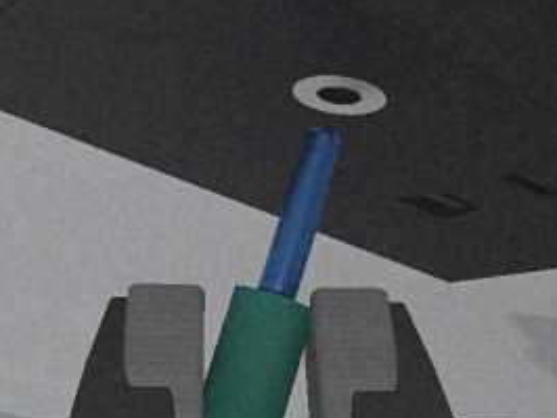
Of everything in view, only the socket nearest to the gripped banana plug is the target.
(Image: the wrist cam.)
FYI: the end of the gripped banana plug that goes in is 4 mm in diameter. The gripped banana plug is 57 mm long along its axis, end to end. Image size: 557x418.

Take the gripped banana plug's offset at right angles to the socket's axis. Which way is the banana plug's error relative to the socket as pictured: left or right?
Left
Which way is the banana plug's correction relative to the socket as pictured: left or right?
Right
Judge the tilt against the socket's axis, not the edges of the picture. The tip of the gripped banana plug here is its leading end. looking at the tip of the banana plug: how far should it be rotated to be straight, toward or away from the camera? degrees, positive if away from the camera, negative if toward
+6.1°
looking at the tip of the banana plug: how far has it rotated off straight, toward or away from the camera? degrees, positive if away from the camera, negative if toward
-6.1°
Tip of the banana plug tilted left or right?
Right
